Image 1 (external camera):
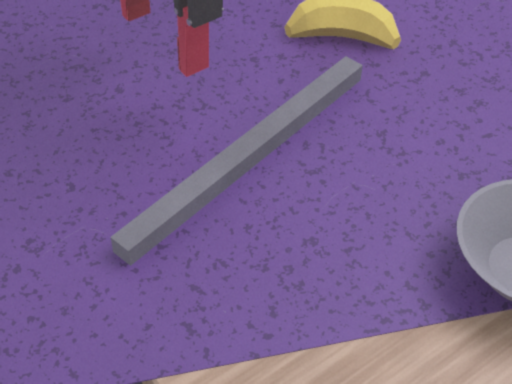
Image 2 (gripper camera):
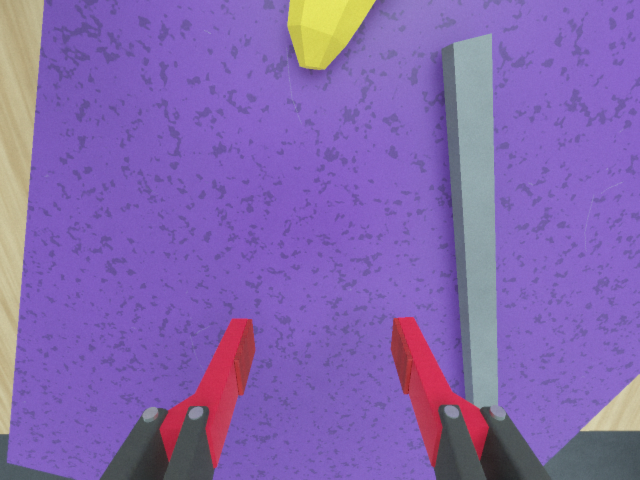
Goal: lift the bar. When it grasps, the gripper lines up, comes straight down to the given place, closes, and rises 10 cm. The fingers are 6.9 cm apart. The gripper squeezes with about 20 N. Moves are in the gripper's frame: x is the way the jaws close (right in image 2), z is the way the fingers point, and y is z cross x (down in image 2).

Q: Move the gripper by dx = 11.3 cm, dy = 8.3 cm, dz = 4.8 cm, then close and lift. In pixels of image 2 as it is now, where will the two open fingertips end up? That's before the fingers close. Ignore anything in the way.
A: (429, 383) and (523, 382)

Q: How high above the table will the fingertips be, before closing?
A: 0.4 cm

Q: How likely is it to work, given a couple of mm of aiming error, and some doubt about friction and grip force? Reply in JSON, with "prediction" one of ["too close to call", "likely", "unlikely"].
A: {"prediction": "likely"}
